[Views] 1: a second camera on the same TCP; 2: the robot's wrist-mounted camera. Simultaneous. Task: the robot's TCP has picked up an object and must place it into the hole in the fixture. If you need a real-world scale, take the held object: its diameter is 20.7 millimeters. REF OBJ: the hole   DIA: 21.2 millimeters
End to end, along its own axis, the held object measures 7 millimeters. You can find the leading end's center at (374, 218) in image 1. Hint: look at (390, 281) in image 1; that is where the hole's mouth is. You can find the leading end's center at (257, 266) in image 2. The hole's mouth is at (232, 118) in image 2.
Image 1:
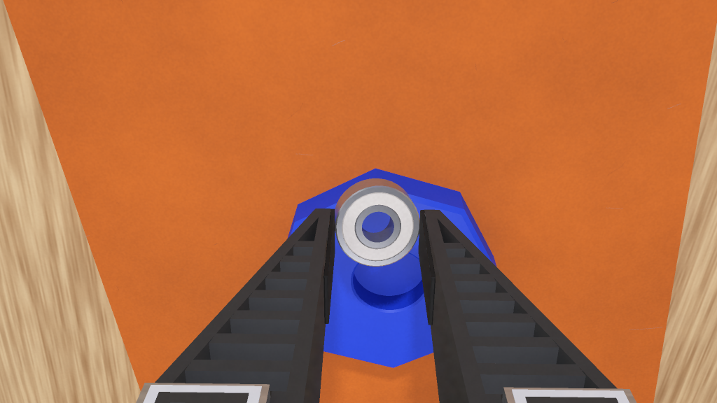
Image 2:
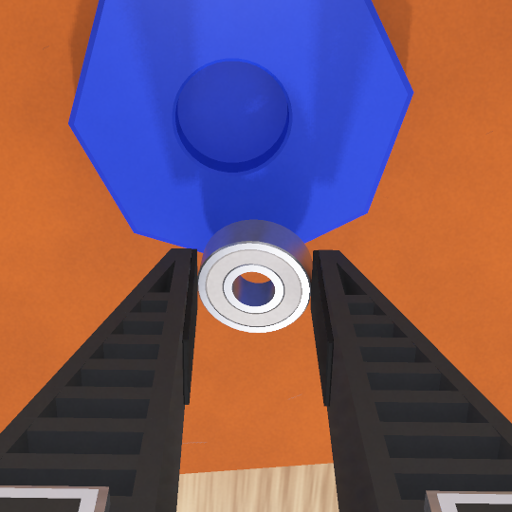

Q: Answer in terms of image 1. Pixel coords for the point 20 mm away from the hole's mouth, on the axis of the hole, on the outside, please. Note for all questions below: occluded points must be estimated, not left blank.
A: (392, 328)
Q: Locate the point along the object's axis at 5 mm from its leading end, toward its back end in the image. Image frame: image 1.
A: (376, 224)
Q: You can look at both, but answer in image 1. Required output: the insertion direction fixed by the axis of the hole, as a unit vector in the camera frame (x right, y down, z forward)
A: [0.01, -0.50, 0.87]
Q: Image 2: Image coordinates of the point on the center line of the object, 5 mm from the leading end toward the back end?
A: (254, 282)
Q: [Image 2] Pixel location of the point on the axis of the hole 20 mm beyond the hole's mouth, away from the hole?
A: (231, 147)
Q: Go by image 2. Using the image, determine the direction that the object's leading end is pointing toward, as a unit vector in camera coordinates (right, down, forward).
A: [0.12, -0.56, 0.82]
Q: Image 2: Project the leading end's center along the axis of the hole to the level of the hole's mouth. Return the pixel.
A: (256, 249)
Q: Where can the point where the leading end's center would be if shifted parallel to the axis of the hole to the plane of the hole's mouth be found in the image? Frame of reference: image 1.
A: (374, 201)
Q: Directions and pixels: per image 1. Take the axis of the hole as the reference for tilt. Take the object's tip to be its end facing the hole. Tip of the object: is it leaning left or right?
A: Left.
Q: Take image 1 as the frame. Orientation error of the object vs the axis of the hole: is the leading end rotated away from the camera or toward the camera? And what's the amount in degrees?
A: 13° away
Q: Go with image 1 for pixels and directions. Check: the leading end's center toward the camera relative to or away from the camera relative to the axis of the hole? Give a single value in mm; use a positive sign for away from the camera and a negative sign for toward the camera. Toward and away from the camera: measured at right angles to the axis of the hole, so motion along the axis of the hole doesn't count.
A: -26.3
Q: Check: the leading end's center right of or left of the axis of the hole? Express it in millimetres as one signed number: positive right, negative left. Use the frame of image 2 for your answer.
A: 4.2
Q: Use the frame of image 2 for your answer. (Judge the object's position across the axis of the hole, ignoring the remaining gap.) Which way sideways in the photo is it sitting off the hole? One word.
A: right
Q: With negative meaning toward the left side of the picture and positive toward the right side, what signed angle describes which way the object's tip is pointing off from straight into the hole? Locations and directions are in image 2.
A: +6°
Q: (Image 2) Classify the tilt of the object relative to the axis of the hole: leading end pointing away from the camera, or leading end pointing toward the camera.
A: Toward
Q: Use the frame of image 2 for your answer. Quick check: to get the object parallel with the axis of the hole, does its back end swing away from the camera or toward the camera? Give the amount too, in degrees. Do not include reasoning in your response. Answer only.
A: 13° toward
